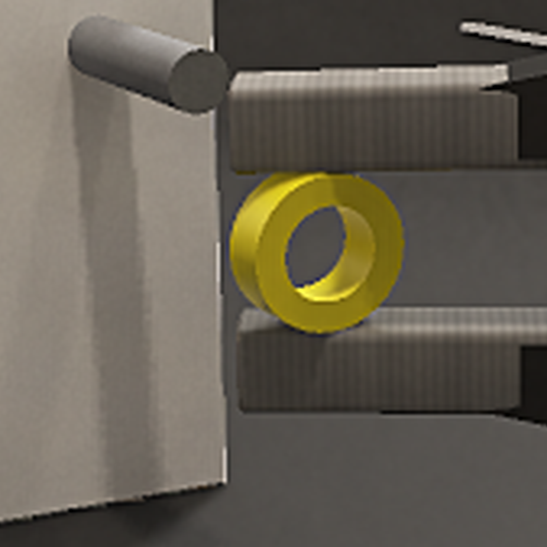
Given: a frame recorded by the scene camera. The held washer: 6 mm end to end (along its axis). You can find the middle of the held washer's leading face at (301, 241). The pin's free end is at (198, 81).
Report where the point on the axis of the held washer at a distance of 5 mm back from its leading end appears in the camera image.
(325, 251)

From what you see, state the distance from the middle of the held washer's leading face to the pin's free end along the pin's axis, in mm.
24.2

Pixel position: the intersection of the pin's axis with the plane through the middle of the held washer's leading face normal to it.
(306, 119)

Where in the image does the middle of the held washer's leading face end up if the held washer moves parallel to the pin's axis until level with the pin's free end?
(195, 194)

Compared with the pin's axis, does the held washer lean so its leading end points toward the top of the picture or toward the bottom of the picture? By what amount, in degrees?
0°

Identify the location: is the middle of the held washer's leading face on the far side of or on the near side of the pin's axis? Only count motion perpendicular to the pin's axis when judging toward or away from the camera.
far side

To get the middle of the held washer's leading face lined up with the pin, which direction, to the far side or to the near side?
near side
